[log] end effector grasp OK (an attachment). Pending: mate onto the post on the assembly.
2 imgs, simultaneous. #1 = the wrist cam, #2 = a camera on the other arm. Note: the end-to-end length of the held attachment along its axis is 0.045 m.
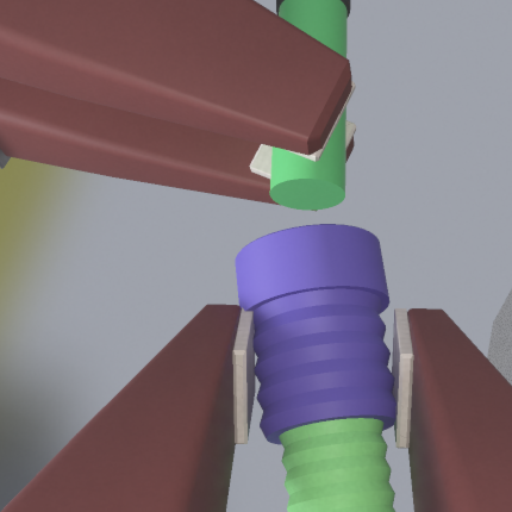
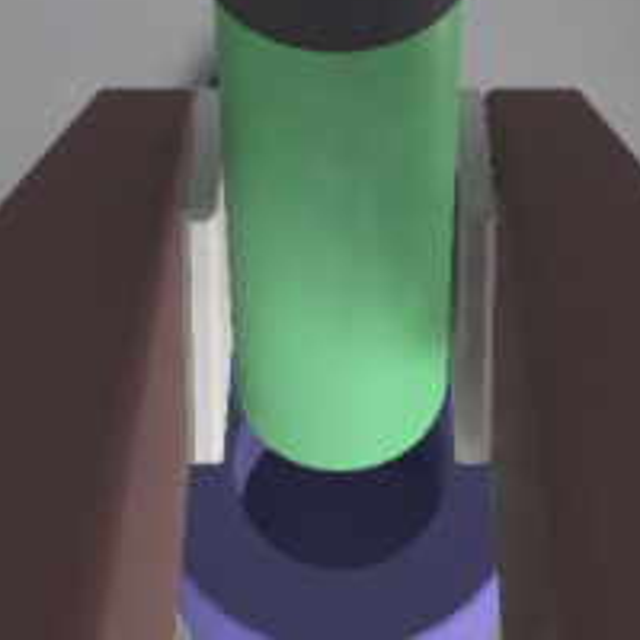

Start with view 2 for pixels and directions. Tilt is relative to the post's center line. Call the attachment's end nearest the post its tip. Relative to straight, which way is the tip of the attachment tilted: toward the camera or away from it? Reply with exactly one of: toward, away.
toward
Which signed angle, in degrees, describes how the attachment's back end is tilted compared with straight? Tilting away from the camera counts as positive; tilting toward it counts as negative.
+9°
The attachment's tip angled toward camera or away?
toward
